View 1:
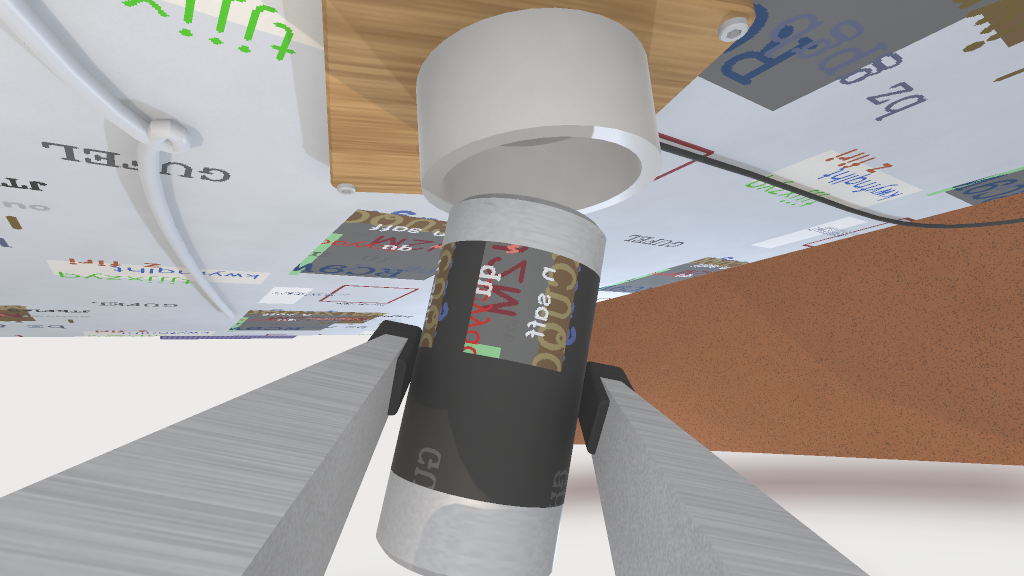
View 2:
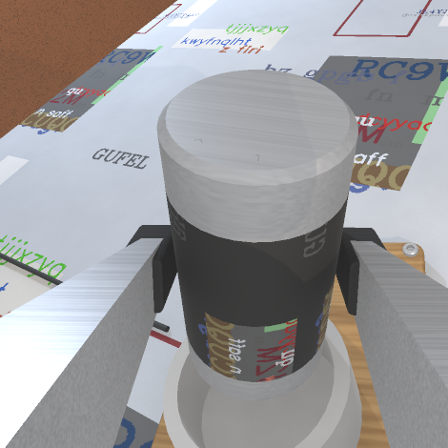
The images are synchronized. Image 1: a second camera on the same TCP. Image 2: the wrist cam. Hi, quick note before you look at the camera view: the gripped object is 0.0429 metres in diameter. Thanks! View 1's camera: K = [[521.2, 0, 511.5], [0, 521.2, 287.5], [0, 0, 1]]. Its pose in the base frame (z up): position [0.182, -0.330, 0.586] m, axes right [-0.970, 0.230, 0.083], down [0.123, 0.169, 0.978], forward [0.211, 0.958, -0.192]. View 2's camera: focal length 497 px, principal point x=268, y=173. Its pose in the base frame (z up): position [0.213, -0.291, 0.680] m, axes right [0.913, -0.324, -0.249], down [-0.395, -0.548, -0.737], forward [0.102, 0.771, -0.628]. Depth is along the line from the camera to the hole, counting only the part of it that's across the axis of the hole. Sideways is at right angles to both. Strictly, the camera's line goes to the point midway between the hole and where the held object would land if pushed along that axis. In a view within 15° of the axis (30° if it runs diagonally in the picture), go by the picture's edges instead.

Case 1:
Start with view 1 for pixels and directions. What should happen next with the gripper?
Swing the gripped object's tail end 16 degrees right, pivoting on its leading end. Shift the gripped object 4.2 mm right and 7.7 mm towards the camera. Then push it straight in.
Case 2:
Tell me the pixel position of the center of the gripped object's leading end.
x=528, y=223
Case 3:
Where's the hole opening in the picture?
x=540, y=184
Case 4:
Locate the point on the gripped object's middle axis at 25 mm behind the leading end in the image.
x=511, y=312
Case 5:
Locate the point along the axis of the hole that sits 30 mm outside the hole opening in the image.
x=551, y=297
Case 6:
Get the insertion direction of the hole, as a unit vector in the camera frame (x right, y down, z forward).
[-0.08, -0.98, 0.19]
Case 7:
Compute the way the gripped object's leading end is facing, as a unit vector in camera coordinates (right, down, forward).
[0.19, -0.96, 0.20]
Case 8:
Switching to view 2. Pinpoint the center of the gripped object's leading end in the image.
x=256, y=338
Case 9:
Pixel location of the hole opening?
x=253, y=375
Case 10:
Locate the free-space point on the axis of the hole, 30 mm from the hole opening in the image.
x=225, y=324
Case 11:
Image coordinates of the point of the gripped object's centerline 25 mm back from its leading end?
x=256, y=289
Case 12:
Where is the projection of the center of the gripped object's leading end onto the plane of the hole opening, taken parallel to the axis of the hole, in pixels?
x=262, y=350
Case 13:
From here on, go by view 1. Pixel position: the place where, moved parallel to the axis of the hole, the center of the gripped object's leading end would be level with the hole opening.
x=526, y=196
